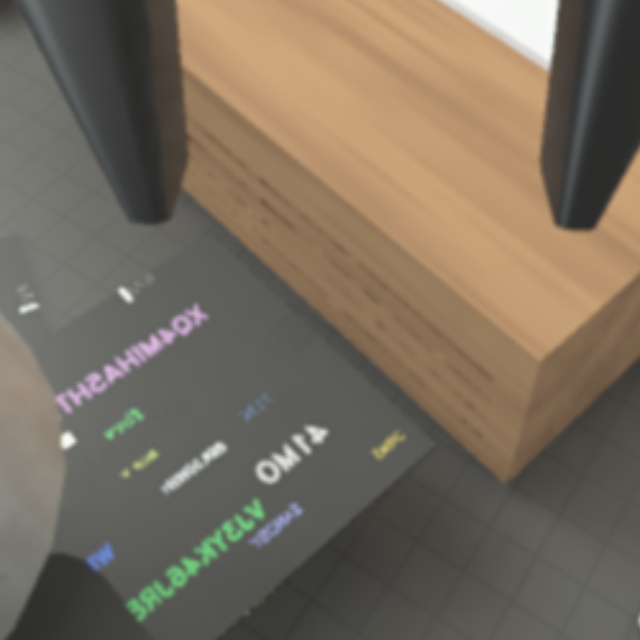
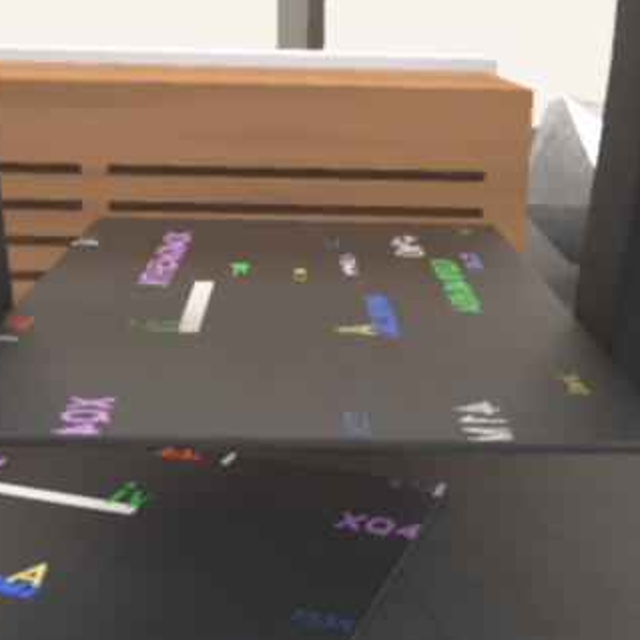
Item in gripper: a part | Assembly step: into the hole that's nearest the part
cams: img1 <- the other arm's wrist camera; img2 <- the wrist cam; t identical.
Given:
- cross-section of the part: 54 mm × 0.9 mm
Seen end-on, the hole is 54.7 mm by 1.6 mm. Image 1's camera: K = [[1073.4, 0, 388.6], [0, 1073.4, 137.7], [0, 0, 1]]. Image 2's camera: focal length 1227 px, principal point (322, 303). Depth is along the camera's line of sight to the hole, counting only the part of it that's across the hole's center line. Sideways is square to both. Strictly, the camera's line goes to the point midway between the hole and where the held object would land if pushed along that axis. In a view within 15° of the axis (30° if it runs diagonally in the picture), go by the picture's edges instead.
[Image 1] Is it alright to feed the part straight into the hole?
Yes. It's lined up and straight, so push it straight in.
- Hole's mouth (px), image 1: (367, 293)
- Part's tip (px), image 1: (315, 331)
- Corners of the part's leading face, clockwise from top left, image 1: (216, 236), (431, 437), (430, 440), (216, 240)
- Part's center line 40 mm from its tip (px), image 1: (100, 490)
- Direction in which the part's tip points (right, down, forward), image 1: [0.72, -0.46, 0.52]
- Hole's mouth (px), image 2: (296, 209)
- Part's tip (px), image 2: (296, 223)
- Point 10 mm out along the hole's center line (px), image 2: (296, 221)
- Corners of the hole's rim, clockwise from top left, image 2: (113, 200), (478, 207), (477, 218), (113, 211)
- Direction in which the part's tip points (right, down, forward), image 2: [-0.02, -0.24, 0.97]
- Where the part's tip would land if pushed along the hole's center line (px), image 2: (296, 209)
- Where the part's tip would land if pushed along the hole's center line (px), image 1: (367, 293)
